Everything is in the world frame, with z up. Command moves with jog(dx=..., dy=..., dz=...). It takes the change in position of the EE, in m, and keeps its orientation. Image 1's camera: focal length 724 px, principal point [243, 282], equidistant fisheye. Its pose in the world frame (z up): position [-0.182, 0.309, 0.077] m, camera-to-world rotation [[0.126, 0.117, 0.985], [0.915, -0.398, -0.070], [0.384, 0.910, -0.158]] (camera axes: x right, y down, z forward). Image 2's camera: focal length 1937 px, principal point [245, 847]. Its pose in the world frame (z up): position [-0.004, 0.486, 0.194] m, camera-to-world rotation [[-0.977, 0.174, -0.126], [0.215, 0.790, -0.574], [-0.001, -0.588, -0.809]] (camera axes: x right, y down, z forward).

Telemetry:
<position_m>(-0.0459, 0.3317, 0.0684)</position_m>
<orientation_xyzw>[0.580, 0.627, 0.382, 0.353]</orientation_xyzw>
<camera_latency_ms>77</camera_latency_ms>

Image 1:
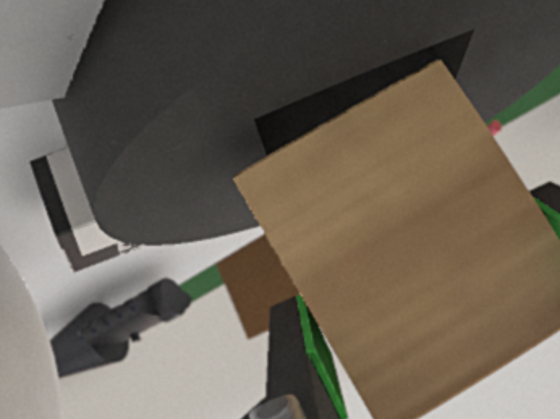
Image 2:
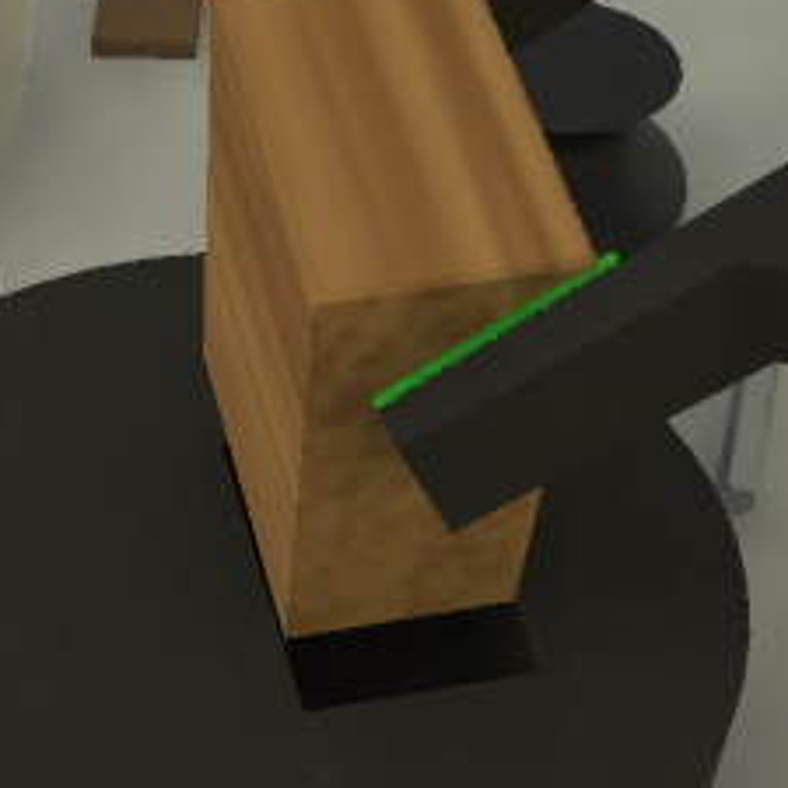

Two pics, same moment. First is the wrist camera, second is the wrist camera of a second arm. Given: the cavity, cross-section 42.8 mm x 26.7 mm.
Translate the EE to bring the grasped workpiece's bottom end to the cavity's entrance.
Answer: jog(dx=-0.0007, dy=0.0078, dz=-0.0049)

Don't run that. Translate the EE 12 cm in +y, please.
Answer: jog(dx=0.0000, dy=0.1200, dz=0.0000)
